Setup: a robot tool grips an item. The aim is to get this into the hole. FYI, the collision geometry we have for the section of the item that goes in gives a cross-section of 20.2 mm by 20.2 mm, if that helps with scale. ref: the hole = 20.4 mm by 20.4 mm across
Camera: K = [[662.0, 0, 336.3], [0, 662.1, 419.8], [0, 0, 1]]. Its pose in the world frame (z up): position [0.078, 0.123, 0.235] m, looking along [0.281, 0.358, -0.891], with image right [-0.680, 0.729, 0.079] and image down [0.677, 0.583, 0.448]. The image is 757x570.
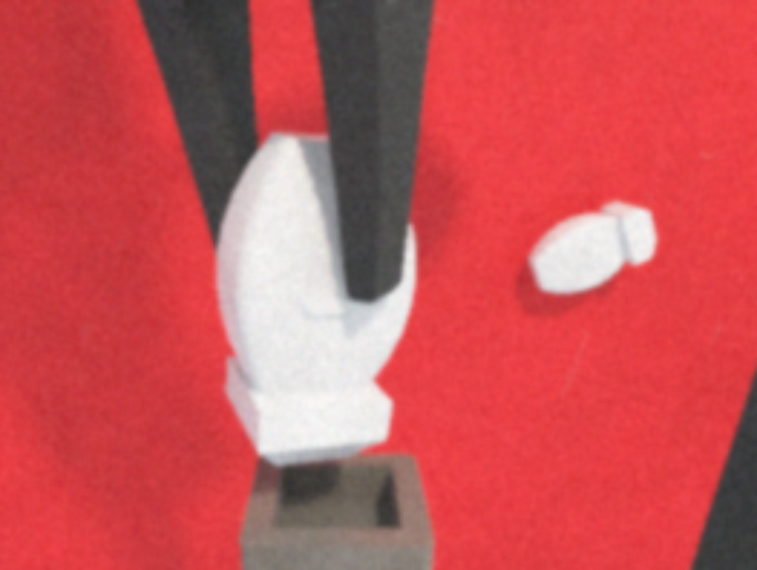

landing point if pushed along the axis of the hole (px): (301, 493)
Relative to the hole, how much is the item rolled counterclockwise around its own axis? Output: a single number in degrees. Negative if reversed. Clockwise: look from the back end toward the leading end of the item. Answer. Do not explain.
22
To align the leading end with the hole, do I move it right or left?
right
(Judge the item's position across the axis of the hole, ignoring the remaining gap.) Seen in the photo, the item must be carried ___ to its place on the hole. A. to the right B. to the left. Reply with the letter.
A
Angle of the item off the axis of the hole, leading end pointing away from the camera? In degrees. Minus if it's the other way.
3
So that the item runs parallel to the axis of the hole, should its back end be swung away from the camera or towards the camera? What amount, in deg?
away, 3°
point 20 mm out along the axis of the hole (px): (336, 385)
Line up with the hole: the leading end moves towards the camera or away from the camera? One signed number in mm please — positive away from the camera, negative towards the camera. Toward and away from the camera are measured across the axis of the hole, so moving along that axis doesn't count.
-0.7
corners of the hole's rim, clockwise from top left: (281, 465), (392, 465), (402, 528), (271, 528)
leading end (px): (300, 442)
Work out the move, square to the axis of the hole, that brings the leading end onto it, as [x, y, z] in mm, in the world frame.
[-4.1, 4.3, 0.9]
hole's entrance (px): (336, 494)
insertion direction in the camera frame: [0.00, 0.91, 0.42]
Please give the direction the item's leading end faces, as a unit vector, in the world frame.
[0.80, 0.61, -0.02]
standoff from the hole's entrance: 9.7 mm
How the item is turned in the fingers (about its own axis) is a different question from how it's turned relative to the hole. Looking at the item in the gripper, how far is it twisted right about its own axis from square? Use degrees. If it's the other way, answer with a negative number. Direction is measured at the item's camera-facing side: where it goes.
-29
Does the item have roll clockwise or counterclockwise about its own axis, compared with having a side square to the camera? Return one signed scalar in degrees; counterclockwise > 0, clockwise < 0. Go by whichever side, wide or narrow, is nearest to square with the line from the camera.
21
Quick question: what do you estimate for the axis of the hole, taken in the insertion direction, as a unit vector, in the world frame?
[0.73, 0.68, 0.03]
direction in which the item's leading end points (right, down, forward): [-0.10, 0.88, 0.46]
